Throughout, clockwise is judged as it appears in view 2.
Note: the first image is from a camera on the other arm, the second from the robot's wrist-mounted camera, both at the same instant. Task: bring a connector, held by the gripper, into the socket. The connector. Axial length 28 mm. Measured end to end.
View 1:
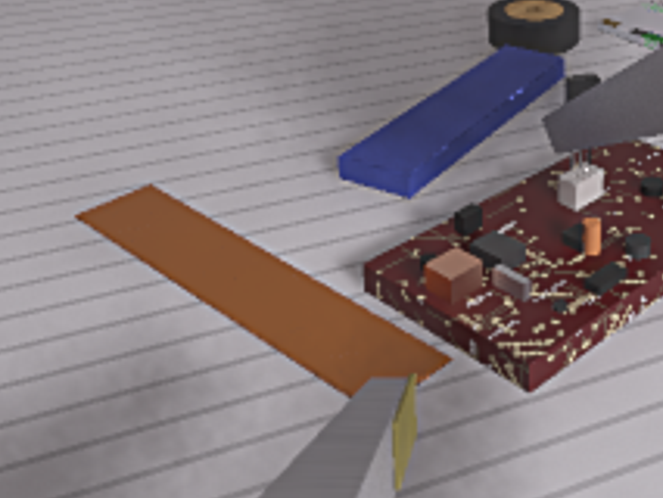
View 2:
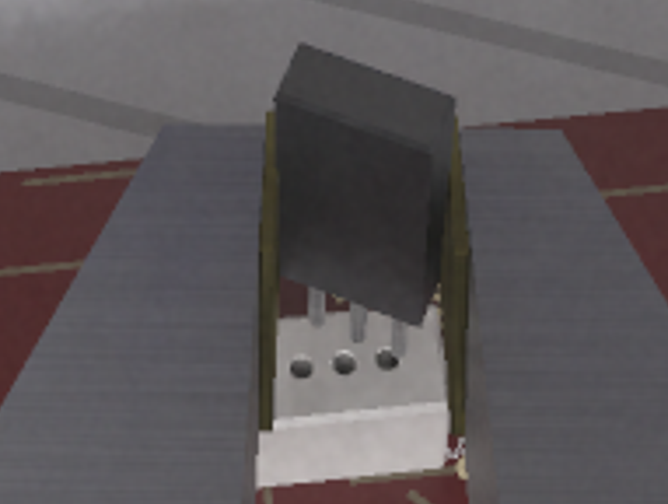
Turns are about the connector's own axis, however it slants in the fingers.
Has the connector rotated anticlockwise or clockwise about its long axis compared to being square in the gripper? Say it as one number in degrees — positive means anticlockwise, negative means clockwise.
-21.1
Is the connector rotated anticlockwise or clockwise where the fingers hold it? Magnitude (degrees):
21.1° clockwise
